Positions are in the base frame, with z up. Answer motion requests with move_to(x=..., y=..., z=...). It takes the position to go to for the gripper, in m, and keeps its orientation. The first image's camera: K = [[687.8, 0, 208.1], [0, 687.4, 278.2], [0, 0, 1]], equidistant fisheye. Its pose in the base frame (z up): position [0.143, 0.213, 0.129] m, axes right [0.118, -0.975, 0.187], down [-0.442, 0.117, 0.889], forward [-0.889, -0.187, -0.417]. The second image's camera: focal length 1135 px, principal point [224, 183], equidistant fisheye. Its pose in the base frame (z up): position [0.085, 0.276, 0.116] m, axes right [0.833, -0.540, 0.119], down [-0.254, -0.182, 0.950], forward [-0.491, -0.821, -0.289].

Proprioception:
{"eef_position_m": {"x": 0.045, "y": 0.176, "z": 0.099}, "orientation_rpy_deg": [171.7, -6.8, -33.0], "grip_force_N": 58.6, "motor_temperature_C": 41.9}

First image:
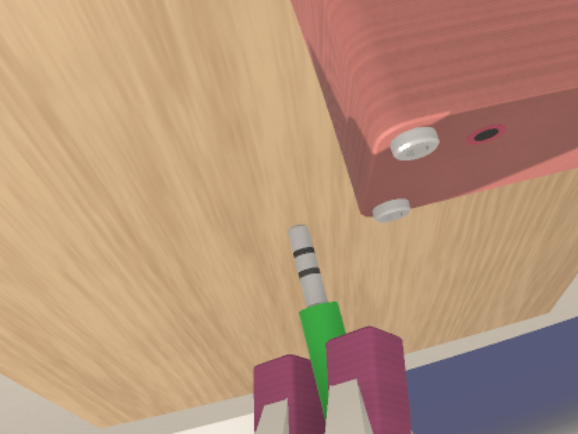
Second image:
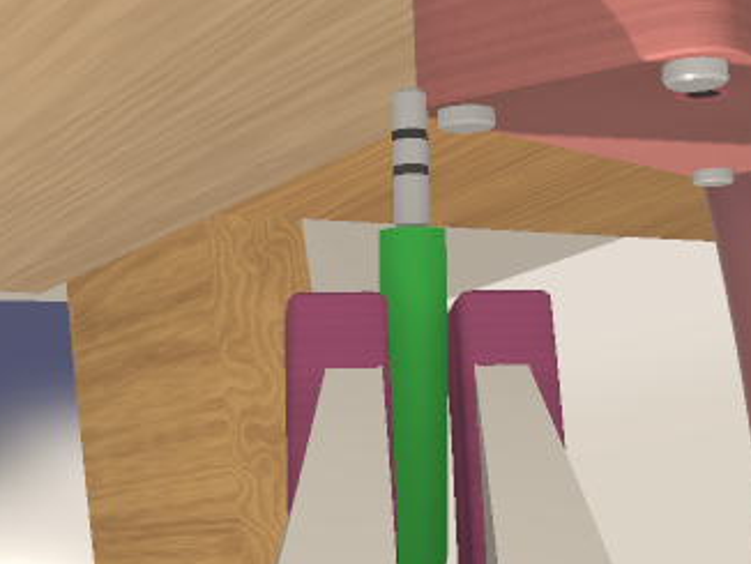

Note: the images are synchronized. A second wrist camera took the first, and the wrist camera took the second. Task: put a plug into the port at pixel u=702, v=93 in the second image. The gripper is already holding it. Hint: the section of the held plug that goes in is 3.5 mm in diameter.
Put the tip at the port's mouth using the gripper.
move_to(x=0.071, y=0.153, z=0.101)
